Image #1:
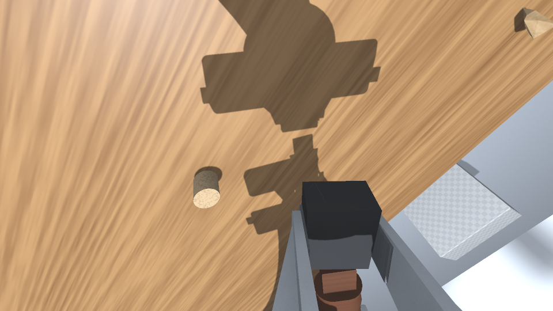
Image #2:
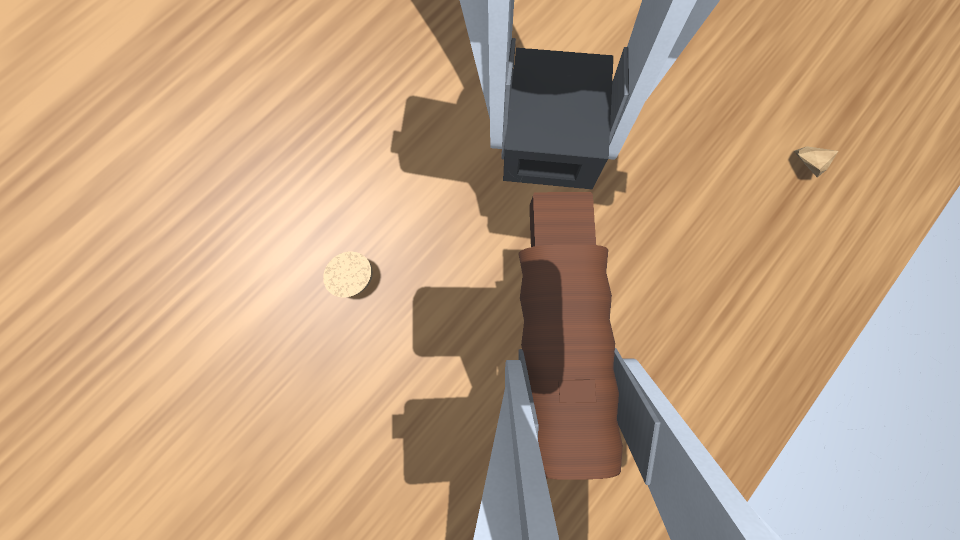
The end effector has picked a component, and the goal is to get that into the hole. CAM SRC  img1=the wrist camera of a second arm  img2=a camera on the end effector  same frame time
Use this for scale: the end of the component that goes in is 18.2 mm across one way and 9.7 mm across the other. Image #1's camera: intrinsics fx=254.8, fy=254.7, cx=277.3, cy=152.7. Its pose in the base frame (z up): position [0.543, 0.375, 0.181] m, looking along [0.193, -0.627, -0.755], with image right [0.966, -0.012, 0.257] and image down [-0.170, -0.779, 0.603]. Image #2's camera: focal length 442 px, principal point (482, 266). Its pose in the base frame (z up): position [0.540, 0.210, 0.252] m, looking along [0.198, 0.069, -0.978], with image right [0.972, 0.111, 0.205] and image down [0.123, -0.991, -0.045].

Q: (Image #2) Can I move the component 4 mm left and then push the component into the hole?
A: Not yet. Swing the component's tail end 7.0 degrees left and 3.8 degrees towards the camera, pivoting on its tip. Roll it 2.3 degrees counterclockwise, as seen from its tail end. Then make that move, and push it straight in.
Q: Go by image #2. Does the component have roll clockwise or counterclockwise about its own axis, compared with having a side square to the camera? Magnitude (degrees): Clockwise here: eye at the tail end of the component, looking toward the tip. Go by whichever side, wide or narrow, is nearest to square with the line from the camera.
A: Clockwise, 11.6 degrees
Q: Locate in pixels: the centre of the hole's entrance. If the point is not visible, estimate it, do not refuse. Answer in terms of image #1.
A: (330, 251)
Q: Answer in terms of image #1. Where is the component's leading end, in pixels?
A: (336, 264)
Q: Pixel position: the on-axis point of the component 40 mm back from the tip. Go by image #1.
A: (338, 304)
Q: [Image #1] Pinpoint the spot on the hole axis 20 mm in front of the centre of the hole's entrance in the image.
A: (327, 276)
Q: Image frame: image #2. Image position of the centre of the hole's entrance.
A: (548, 170)
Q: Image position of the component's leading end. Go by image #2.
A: (559, 197)
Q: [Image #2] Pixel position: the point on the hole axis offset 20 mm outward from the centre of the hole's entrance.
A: (543, 228)
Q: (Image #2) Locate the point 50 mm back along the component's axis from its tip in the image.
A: (568, 359)
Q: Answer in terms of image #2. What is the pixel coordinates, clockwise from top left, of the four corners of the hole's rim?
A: (520, 159), (580, 165), (574, 179), (518, 174)
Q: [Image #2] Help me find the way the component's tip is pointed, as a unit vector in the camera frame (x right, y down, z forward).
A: [-0.01, -0.98, 0.20]
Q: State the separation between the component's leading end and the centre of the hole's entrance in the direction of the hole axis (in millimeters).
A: 9 mm
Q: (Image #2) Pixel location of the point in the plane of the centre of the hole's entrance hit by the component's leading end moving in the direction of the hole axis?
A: (561, 170)
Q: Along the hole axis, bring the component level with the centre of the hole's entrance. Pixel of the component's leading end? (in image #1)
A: (338, 252)
